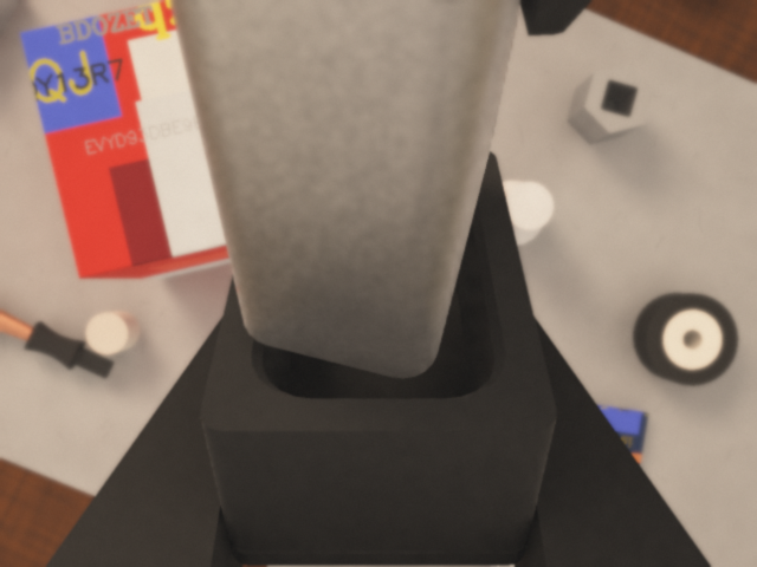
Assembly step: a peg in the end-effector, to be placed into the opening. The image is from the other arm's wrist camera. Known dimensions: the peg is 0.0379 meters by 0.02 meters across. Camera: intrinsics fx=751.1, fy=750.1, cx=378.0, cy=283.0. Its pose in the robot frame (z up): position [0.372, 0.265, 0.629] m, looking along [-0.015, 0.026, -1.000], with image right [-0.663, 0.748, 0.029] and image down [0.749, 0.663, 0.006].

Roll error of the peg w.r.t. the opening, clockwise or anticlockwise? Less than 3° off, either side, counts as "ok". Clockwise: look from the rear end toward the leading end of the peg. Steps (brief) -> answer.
Across its leading end, its midline runs from (294, 197) to (467, 236)
Matched to the opening, that would run from (289, 214) to (469, 218)
So it's rolled about 15° clockwise
So: clockwise
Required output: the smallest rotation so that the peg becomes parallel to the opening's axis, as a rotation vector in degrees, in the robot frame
[11, -11, 1]
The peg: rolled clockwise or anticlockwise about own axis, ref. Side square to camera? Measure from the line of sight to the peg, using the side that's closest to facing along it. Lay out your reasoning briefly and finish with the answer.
Across its leading end, its midline runs from (294, 197) to (467, 236)
Square to the camera, that would run from (289, 212) to (469, 220)
So it's rolled about 13° clockwise
So: clockwise
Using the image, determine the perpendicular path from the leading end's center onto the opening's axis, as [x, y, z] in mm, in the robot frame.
[0.0, -0.1, -0.1]
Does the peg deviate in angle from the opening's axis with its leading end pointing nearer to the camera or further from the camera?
further
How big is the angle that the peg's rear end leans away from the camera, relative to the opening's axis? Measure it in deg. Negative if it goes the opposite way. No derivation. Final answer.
-16
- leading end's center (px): (379, 216)
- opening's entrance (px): (378, 258)
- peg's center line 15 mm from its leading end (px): (384, 116)
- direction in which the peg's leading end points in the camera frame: [-0.03, 0.56, 0.83]
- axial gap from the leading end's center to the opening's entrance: 5.9 mm
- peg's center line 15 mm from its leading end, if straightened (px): (379, 91)
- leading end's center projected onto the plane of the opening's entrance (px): (379, 258)
